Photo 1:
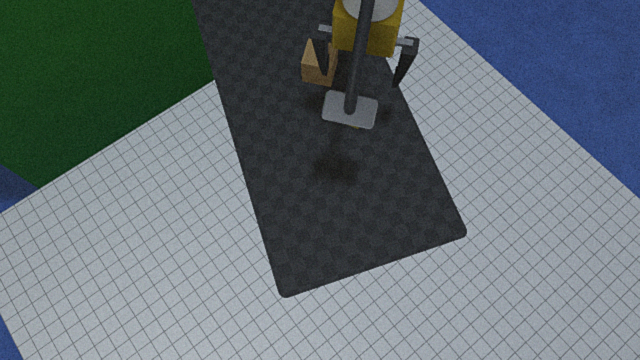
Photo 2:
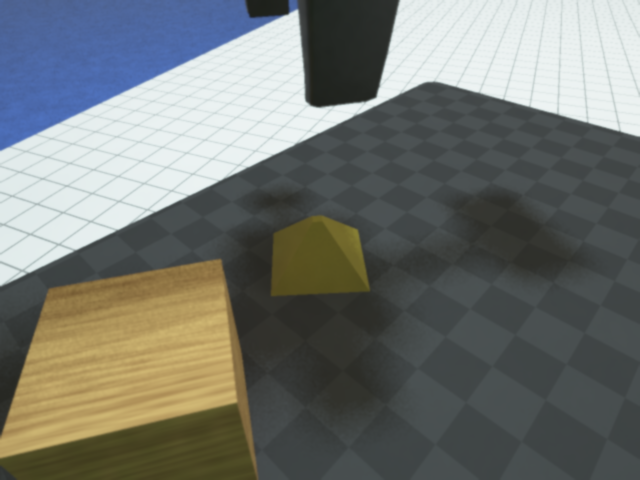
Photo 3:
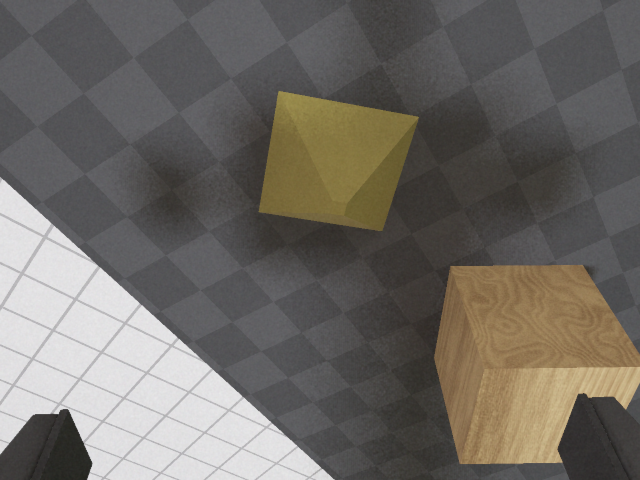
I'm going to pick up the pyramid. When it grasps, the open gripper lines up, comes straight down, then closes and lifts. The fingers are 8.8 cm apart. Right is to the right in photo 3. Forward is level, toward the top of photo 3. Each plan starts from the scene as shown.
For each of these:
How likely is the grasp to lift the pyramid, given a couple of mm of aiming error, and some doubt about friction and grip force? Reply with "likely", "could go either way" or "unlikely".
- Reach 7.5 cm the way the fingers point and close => unlikely
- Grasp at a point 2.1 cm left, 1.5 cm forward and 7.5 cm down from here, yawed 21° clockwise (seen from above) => unlikely
